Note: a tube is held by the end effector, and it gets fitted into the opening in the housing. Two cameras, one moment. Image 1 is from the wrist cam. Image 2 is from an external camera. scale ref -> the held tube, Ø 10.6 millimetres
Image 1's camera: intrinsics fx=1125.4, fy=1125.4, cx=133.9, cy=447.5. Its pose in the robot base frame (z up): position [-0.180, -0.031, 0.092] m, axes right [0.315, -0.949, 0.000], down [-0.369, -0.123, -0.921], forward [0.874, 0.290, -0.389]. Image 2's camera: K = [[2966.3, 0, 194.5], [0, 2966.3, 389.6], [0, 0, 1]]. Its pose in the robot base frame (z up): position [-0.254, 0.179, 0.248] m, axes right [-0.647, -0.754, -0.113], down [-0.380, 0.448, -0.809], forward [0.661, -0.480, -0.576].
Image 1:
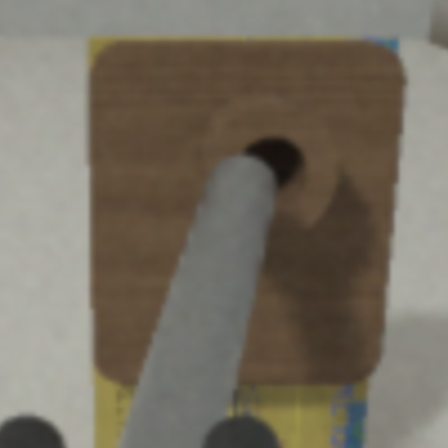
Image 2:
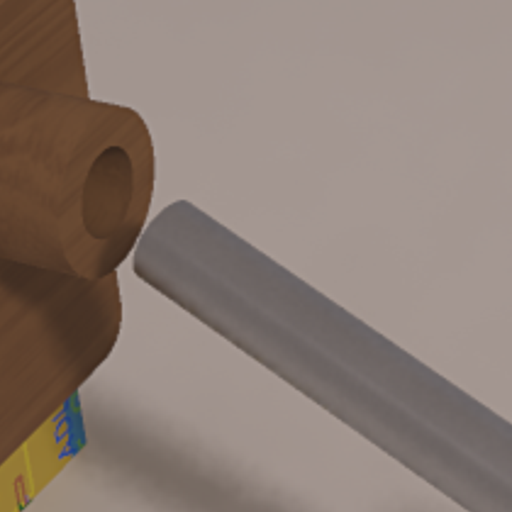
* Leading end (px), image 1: [241, 189]
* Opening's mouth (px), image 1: [271, 173]
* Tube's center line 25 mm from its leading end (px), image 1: [218, 273]
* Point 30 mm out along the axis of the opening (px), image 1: [296, 210]
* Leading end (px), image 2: [163, 239]
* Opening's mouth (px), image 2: [107, 192]
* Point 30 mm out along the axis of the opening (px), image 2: [326, 241]
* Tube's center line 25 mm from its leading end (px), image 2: [324, 352]
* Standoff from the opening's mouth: 11.3 mm
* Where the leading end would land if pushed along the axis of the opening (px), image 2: [82, 220]
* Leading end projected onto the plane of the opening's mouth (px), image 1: [235, 176]
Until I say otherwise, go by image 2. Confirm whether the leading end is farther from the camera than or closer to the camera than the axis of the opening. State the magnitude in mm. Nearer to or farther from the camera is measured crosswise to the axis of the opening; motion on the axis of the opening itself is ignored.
4.2 mm closer
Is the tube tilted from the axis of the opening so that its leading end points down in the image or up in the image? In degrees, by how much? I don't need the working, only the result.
19° up
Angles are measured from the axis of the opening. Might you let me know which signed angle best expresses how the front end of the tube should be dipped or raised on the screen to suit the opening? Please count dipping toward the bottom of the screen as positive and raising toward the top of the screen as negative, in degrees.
+19°
